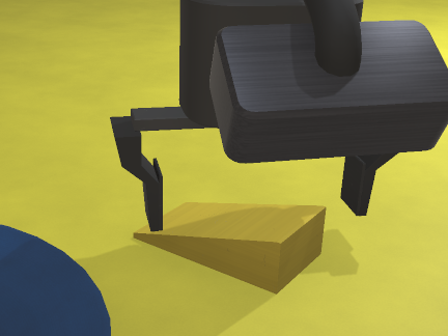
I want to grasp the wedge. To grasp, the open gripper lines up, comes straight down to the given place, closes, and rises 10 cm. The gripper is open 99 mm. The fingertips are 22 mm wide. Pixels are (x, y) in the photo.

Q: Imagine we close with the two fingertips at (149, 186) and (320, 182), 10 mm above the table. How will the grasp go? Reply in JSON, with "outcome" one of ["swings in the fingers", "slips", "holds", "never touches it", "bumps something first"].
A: {"outcome": "never touches it"}
